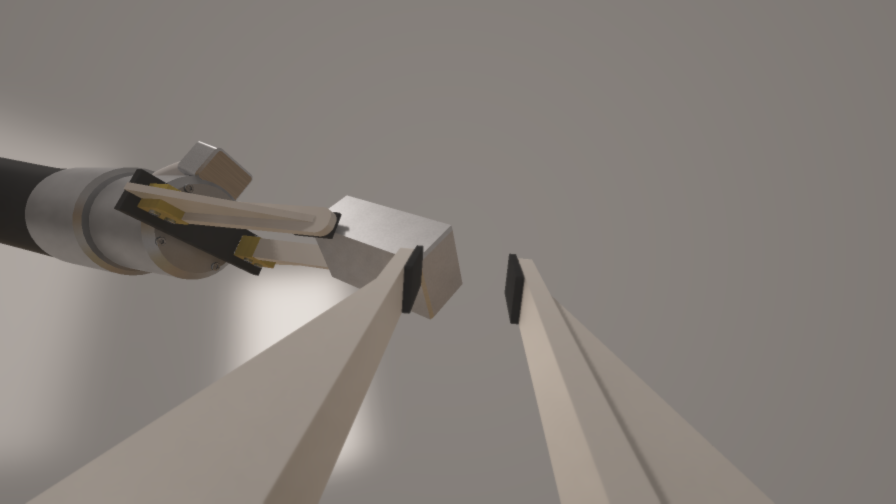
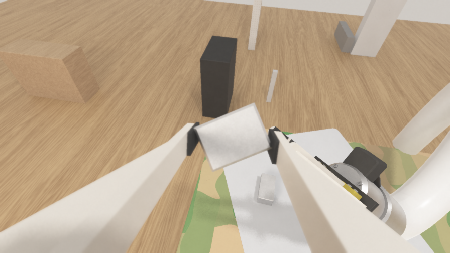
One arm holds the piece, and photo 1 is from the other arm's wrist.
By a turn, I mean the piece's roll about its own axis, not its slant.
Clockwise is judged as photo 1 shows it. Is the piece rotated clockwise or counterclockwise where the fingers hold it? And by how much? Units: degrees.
clockwise, 28°
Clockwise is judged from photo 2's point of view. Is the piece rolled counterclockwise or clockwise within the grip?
counterclockwise
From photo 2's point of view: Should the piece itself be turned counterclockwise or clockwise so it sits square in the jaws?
clockwise
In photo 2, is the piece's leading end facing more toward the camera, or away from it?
away
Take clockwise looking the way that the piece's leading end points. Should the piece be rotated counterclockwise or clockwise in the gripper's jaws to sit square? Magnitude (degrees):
clockwise, 28°
